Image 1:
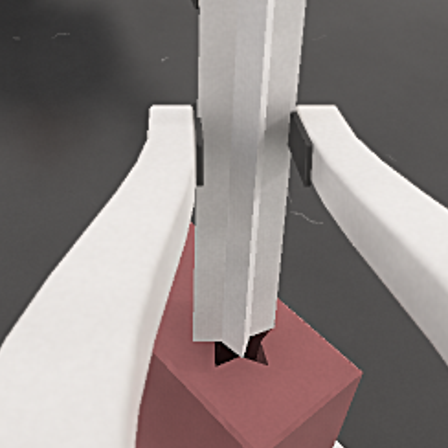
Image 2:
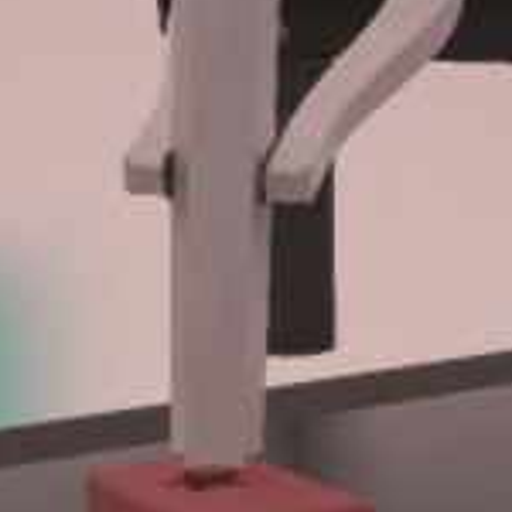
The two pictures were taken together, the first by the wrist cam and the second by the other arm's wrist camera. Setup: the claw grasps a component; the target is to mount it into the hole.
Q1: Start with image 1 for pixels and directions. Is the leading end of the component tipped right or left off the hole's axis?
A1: Right
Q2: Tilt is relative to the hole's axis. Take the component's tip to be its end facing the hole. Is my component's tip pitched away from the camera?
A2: No.
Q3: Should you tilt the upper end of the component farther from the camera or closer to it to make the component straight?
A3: closer
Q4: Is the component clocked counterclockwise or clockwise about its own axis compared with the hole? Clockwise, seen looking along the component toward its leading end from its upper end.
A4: Clockwise
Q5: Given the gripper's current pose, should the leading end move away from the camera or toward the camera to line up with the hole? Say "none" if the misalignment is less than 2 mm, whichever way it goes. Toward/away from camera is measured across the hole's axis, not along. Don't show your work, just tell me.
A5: none
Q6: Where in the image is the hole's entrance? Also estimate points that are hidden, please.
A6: (236, 335)
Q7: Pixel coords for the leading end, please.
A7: (229, 327)
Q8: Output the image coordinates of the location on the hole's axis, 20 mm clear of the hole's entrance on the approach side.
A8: (251, 272)
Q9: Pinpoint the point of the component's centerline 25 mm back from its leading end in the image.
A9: (234, 237)
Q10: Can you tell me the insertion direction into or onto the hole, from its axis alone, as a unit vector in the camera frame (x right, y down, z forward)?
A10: [-0.10, 0.79, 0.61]
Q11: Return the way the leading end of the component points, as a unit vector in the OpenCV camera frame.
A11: [0.00, 0.84, 0.54]
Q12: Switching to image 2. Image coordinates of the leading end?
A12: (215, 459)
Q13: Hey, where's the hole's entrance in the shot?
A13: (205, 480)
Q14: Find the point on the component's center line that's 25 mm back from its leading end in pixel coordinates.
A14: (218, 326)
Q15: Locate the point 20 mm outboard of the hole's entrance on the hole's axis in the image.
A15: (198, 373)
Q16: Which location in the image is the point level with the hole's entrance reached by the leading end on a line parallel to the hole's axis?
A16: (216, 479)
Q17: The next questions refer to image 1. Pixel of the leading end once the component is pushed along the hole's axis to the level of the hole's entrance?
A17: (227, 338)
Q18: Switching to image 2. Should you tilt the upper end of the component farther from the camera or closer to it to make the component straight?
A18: farther
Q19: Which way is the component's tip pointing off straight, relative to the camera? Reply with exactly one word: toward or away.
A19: away
